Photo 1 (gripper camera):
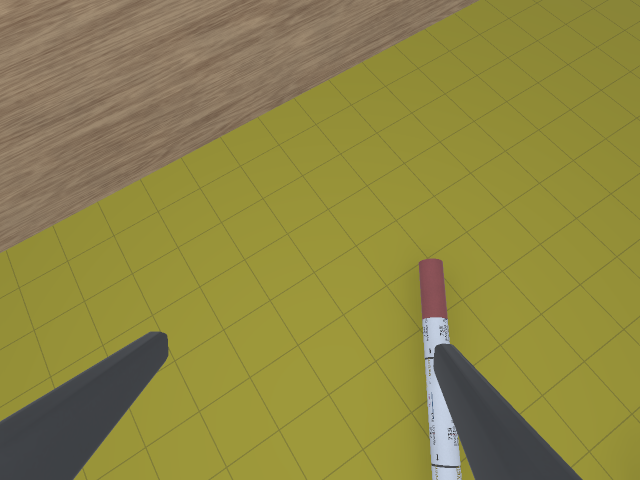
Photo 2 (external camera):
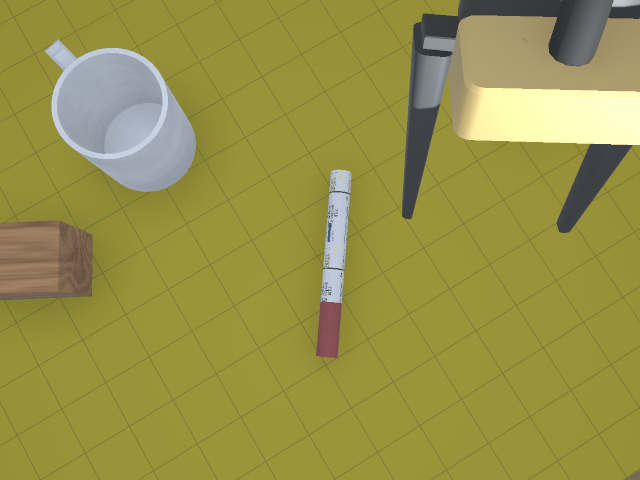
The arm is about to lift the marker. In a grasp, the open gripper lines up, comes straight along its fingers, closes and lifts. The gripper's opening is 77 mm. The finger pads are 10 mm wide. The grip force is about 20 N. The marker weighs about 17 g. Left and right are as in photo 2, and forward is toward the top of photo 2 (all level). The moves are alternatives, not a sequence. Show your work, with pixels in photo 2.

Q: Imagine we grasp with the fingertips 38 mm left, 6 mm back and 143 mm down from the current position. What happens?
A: Open fingertips: (332, 257) and (434, 266)
Their height above the table: 9 mm
Way in: a finger hits the marker at (332, 244).
Answer: A finger hits the marker on the way in.

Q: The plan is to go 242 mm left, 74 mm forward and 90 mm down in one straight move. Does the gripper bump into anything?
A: Path of the gripper's tip: (484, 220) to (92, 135)
Height above the table: 152 mm to 62 mm
After 174 mm, a finger hits the mug at (141, 147).
Answer: Yes
